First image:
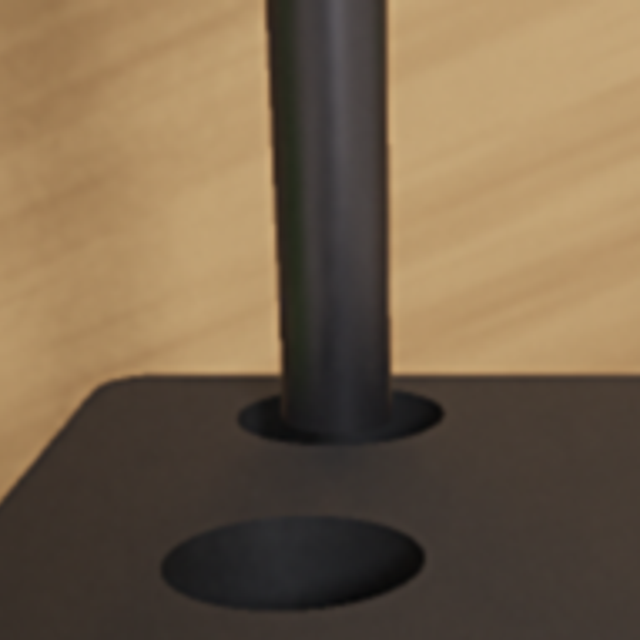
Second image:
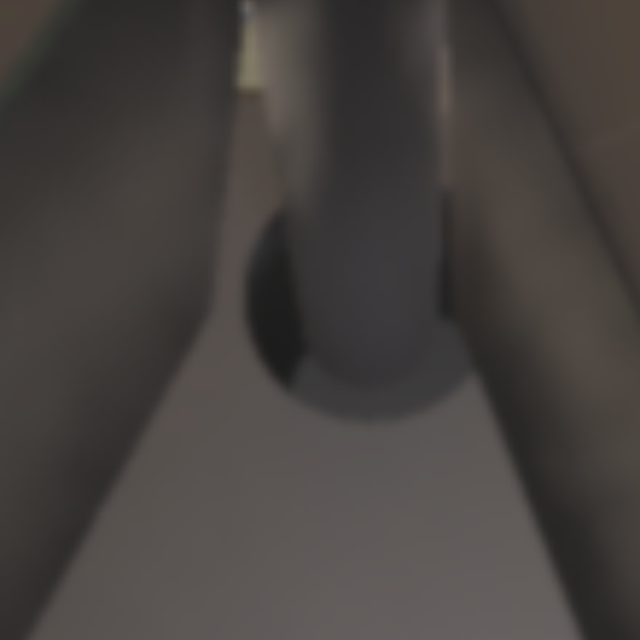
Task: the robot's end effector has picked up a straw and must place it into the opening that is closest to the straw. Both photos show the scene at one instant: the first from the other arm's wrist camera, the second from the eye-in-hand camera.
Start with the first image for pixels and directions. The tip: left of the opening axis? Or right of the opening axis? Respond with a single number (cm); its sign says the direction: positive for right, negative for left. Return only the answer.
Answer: 0.0
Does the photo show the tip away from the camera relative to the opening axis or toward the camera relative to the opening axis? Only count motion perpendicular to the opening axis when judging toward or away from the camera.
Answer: Toward
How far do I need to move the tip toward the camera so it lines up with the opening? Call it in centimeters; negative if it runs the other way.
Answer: -0.1
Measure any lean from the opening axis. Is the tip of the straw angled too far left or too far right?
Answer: Too far left
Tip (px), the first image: (337, 417)
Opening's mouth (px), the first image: (341, 414)
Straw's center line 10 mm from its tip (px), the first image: (332, 235)
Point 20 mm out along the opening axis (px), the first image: (321, 34)
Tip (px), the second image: (370, 320)
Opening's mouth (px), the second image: (373, 291)
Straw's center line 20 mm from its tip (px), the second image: (363, 210)
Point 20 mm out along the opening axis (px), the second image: (353, 177)
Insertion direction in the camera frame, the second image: [-0.03, 0.42, 0.91]
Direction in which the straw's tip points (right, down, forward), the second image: [-0.06, 0.41, 0.91]
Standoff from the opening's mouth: 0.0 cm
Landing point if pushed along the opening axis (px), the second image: (370, 321)
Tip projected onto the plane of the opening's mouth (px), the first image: (337, 421)
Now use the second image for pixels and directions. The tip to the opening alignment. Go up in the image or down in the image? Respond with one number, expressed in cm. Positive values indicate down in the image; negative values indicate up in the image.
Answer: -0.1
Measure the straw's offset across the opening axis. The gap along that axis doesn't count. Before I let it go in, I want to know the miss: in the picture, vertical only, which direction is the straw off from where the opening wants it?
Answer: Down
